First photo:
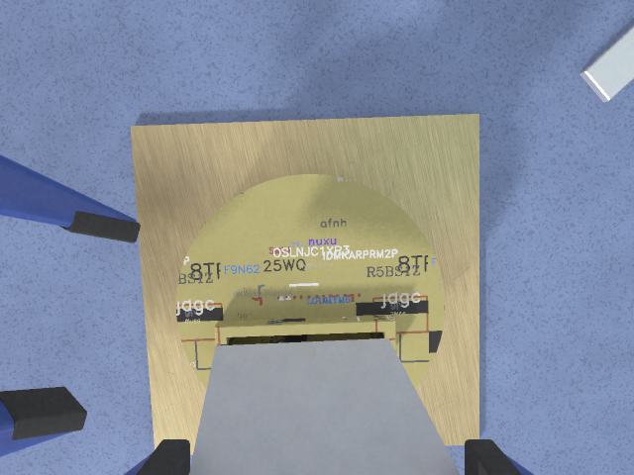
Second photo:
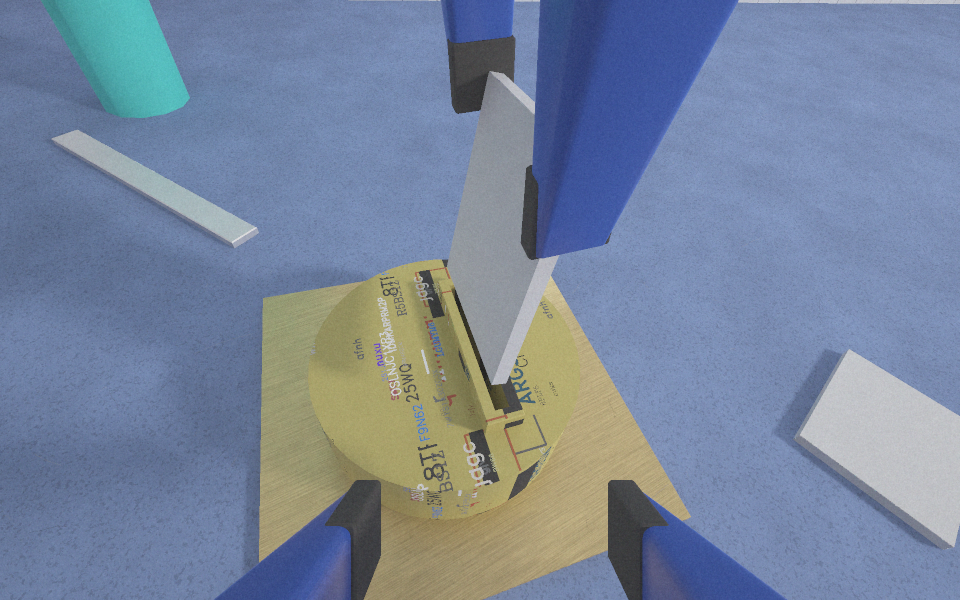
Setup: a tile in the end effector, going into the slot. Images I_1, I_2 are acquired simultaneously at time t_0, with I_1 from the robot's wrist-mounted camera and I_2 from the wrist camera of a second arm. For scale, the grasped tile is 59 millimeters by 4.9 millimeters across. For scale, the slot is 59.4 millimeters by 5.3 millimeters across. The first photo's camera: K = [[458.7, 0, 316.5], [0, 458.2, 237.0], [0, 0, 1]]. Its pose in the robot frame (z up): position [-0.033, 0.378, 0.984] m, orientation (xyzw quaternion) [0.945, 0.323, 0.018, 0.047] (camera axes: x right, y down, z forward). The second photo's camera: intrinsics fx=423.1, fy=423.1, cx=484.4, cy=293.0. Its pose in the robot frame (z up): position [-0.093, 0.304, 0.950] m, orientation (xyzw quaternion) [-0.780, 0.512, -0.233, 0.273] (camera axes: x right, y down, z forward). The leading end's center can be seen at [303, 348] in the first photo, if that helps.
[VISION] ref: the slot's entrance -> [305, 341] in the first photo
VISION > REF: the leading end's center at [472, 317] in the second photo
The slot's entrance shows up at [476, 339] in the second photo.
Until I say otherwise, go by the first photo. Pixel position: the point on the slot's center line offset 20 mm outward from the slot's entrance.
[304, 361]
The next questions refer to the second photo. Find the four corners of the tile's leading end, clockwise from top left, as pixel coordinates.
[446, 266], [458, 266], [505, 383], [491, 385]
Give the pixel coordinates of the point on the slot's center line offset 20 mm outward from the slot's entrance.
[480, 306]
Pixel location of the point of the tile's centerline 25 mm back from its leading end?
[488, 261]
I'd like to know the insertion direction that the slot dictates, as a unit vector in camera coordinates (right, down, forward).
[-0.08, 0.66, 0.74]
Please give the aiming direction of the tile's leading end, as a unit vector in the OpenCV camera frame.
[-0.23, 0.75, 0.62]
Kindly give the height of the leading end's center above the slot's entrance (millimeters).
14.8
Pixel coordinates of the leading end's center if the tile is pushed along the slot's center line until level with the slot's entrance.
[470, 341]
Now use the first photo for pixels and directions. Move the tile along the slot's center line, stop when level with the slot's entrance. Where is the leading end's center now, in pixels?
[304, 334]
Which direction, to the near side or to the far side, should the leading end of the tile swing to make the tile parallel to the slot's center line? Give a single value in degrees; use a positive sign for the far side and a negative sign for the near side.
10.0
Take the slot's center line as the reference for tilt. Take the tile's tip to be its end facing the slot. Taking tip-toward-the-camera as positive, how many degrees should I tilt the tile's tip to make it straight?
-10.0 degrees
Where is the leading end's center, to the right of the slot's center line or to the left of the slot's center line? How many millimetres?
0.6 mm left
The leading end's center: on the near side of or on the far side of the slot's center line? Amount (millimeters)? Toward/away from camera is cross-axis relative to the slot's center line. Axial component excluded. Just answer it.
2.6 mm to the near side
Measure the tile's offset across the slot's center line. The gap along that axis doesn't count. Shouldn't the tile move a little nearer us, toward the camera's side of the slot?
No
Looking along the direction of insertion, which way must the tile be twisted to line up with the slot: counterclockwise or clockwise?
counterclockwise
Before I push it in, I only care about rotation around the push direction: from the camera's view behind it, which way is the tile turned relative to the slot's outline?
Clockwise
